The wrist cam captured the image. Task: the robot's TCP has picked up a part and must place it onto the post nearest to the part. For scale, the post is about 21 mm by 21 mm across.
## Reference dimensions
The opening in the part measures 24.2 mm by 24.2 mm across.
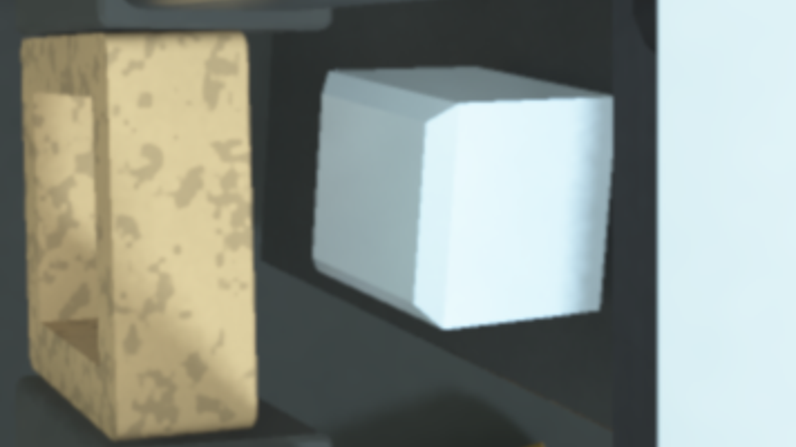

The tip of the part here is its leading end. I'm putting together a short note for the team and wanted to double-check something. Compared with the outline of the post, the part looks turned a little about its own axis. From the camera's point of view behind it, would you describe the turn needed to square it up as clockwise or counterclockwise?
Clockwise
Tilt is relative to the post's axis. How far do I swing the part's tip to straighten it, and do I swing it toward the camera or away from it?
10°, away from the camera
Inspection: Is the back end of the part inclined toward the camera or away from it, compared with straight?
The back end is inclined 10° away from the camera.
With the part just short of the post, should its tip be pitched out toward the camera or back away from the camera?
Back away from the camera
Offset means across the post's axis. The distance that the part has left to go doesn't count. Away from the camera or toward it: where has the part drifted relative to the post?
Away from it
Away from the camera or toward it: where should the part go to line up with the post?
Toward it
